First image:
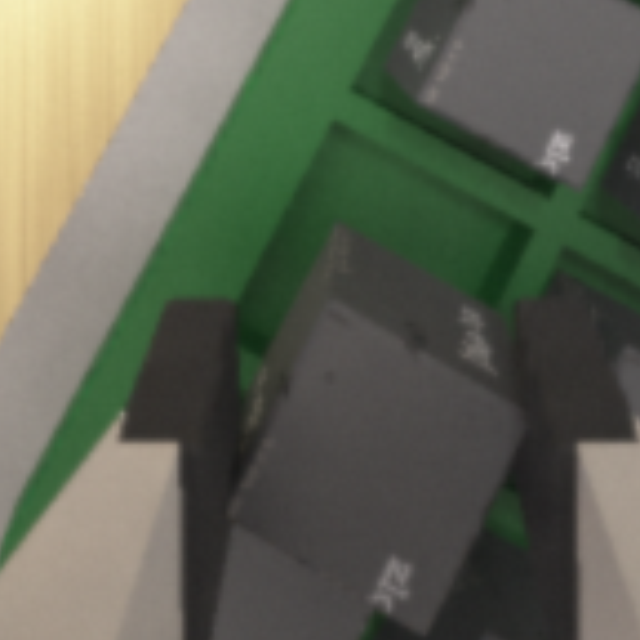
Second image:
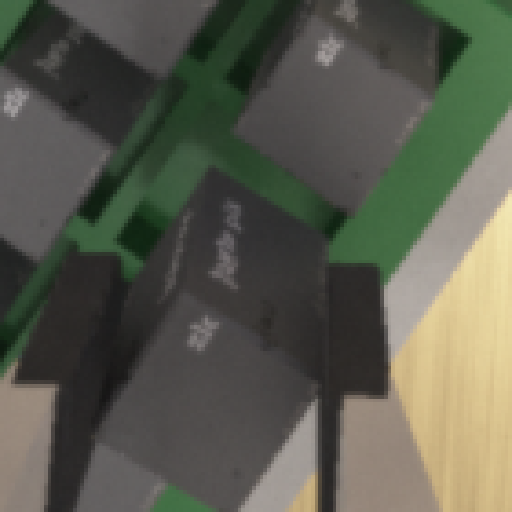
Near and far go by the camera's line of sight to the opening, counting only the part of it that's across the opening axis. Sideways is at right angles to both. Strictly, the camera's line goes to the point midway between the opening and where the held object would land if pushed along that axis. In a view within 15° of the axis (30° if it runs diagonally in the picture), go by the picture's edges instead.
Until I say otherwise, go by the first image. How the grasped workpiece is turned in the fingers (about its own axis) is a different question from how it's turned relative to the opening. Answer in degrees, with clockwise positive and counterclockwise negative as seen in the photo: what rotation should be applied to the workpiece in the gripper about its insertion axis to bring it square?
-29°

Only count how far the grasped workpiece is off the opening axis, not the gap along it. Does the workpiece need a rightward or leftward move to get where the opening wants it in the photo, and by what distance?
Rightward, 3 mm

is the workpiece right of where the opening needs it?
no

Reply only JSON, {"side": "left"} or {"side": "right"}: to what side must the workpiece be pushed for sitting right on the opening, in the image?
{"side": "right"}

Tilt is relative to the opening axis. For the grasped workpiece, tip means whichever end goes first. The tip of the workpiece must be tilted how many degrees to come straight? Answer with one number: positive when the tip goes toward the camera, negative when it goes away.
+3°

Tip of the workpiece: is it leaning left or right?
Right.

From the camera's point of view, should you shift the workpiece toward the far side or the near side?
The near side

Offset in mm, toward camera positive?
-2 mm

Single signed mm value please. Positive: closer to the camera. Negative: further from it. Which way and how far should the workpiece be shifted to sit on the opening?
2
